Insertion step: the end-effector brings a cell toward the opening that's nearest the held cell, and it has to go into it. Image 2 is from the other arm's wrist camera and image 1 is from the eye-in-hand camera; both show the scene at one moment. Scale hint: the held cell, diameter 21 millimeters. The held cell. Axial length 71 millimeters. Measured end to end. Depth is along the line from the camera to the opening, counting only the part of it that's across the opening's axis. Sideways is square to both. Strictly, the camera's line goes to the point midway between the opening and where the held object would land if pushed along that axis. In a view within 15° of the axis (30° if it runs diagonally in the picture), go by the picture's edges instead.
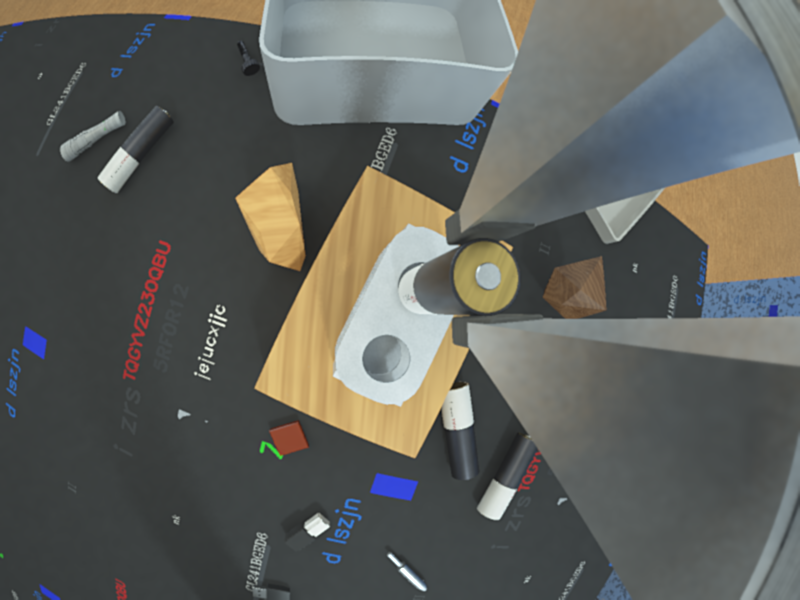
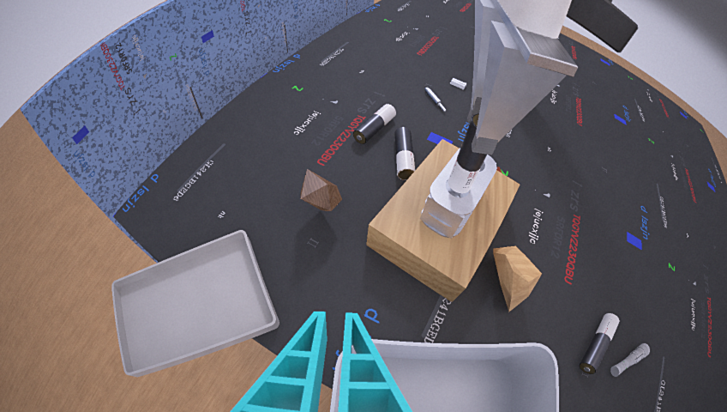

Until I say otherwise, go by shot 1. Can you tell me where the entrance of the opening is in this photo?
(421, 285)
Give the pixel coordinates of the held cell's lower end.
(421, 290)
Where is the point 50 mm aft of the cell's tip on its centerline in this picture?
(460, 282)
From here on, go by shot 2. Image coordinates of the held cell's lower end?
(459, 183)
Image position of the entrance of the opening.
(457, 187)
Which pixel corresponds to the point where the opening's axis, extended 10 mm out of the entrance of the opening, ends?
(461, 179)
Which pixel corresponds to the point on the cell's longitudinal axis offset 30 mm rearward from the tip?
(469, 160)
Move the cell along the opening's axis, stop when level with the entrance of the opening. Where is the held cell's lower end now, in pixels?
(458, 185)
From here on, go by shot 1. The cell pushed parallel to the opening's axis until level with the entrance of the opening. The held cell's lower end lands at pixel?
(420, 290)
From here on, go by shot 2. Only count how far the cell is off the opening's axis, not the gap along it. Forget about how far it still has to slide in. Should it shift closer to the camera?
Yes
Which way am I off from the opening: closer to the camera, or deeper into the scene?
Deeper into the scene.
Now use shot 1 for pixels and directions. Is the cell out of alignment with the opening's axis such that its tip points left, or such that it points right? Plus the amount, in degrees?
0 degrees
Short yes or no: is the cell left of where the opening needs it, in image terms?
Yes
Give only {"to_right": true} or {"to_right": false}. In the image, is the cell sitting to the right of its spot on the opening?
{"to_right": false}
